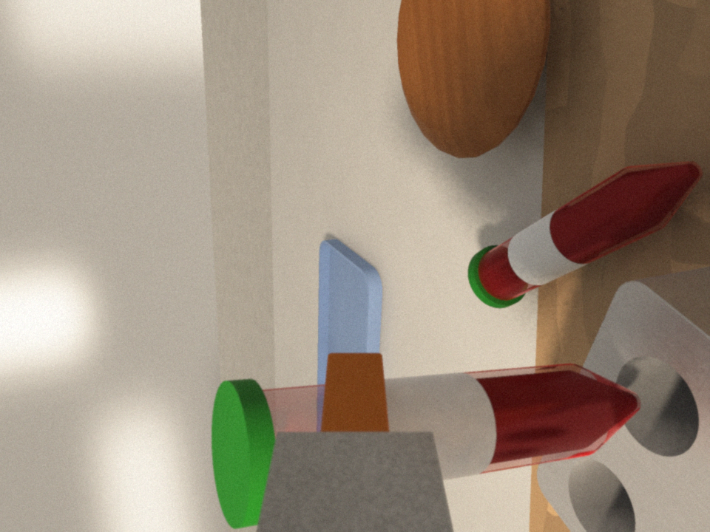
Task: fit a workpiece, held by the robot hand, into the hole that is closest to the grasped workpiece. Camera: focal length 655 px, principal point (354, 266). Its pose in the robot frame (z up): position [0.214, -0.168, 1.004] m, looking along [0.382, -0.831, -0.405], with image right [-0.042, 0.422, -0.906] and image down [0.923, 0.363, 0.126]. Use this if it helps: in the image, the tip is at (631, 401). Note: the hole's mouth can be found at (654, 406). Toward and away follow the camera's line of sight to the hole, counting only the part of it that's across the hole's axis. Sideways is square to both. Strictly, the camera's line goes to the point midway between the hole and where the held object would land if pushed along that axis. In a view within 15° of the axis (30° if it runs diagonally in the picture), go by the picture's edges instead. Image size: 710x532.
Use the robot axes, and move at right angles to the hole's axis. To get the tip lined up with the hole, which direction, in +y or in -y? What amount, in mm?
+y, 4.9 mm
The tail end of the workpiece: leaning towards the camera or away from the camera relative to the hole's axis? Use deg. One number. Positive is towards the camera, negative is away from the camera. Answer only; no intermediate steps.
5
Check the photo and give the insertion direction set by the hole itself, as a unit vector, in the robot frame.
[0.00, 0.00, -1.00]
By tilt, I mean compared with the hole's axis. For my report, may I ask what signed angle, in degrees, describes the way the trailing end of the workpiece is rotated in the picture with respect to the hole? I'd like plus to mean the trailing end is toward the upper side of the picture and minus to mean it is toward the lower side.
+6°
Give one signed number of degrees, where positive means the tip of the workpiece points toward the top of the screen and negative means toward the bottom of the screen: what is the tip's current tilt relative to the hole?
-6
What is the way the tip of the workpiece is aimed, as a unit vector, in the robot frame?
[0.13, 0.01, -0.99]
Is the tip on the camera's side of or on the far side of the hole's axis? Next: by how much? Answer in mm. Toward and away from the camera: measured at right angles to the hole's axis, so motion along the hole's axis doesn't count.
far side, 4.2 mm
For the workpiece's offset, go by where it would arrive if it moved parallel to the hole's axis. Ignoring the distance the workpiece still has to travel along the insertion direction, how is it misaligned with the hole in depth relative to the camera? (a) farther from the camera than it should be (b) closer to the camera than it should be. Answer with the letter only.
a
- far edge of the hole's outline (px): (620, 415)
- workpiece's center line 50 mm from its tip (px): (492, 419)
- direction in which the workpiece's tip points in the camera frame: [0.90, 0.00, 0.44]
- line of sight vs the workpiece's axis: 42 degrees
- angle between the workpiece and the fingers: 65 degrees
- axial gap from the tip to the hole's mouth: 3.2 mm
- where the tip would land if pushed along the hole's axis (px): (639, 399)
